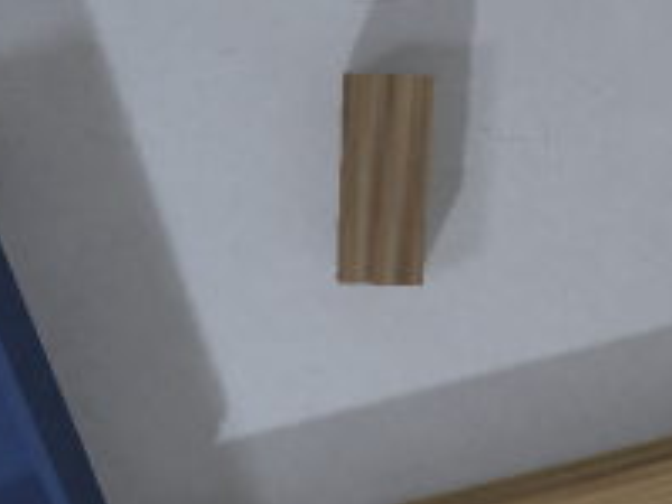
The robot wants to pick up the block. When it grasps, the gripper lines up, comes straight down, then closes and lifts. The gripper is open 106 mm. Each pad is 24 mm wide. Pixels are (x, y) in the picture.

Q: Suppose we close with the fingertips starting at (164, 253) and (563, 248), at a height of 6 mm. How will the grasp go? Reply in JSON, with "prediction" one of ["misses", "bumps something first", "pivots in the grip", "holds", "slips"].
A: {"prediction": "holds"}
